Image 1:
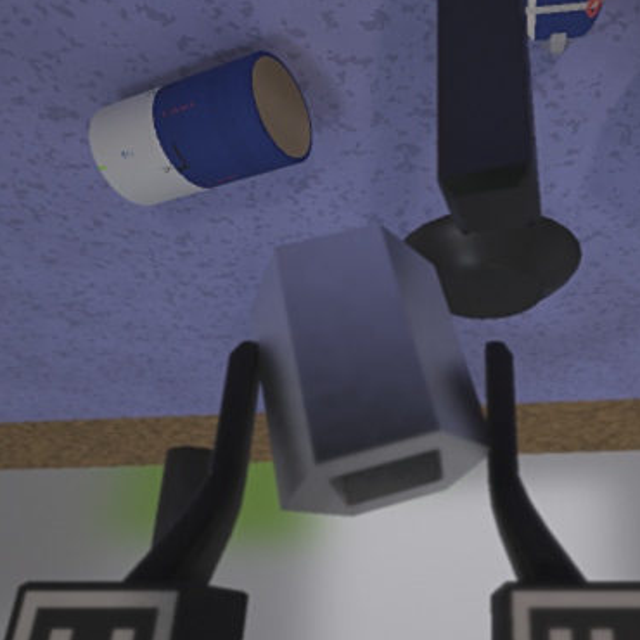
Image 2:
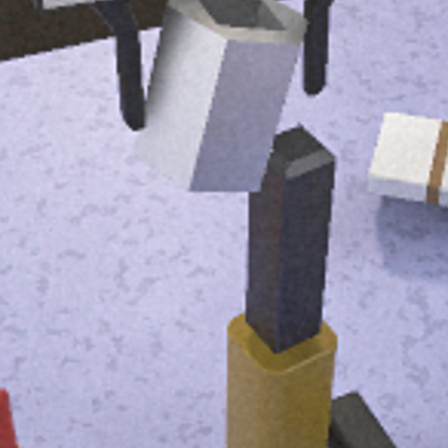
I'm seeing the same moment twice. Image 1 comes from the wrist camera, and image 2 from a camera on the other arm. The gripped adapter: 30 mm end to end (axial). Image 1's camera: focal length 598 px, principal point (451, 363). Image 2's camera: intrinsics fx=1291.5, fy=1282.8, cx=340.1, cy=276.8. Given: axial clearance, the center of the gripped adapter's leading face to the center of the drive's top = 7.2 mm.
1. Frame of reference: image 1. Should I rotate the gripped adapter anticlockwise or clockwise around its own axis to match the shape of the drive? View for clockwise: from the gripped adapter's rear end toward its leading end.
Anticlockwise
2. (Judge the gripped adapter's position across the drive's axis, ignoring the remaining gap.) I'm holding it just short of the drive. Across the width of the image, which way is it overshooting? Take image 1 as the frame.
To the left.
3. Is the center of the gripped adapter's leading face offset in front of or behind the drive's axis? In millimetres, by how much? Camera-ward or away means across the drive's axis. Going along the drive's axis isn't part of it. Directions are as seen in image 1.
8.6 mm behind
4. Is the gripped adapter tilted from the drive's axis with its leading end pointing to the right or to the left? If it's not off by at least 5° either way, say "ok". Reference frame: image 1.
Left
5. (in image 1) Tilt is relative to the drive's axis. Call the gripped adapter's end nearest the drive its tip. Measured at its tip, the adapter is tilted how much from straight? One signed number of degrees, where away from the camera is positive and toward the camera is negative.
+7.0°
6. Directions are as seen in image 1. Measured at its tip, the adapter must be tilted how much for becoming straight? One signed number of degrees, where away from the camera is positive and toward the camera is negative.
-7.0°
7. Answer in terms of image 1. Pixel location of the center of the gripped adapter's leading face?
(343, 285)
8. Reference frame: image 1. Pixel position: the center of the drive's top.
(492, 211)
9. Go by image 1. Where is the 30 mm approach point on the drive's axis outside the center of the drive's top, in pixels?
(501, 423)
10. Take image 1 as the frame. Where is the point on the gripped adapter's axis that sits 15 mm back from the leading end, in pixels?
(365, 375)
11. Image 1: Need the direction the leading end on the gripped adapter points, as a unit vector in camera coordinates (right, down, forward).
[-0.27, -0.85, 0.44]
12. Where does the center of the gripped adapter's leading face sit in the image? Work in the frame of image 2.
(202, 158)
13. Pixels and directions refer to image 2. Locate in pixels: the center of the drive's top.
(293, 144)
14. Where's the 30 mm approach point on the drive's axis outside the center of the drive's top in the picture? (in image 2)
(301, 13)
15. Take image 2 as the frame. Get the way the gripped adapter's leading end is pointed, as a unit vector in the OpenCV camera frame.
[-0.27, 0.81, 0.52]
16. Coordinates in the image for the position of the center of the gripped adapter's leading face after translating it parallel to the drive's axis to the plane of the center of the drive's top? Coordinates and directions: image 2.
(202, 188)
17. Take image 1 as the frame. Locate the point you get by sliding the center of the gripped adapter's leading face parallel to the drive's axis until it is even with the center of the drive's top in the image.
(345, 242)
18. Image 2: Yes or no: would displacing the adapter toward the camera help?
No
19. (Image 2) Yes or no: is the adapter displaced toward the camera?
Yes
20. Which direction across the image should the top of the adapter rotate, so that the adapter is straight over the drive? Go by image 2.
Left
